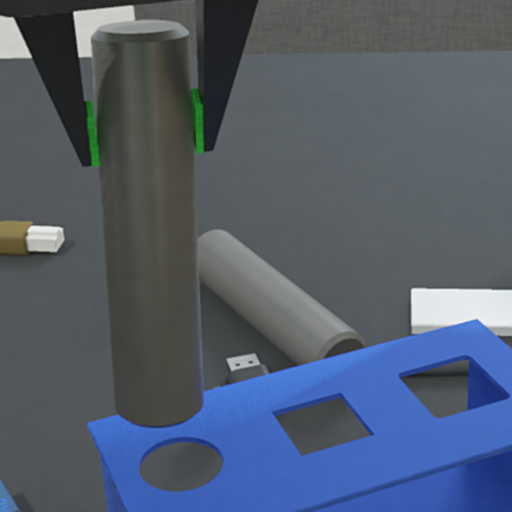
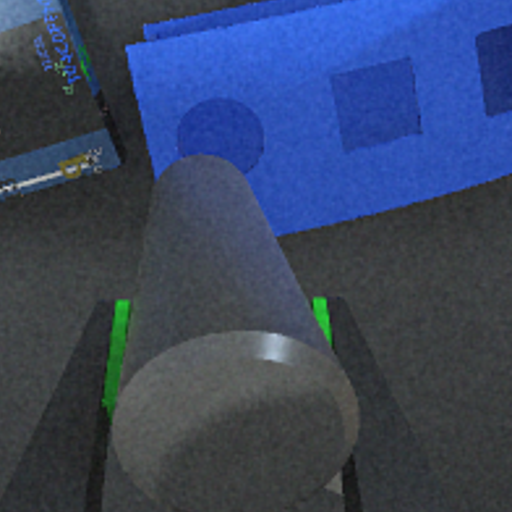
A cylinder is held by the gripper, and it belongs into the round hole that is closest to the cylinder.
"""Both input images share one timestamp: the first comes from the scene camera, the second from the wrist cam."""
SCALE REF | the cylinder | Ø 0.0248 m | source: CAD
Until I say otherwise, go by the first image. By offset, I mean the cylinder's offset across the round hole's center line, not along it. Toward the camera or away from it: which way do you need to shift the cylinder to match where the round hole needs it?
Away
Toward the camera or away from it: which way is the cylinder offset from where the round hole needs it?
Toward
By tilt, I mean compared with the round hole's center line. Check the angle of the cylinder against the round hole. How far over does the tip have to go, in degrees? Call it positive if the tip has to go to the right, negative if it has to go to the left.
+3°
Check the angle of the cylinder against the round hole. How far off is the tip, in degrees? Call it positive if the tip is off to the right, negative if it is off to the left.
-3°
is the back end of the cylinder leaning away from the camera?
yes
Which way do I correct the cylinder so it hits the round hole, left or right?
right
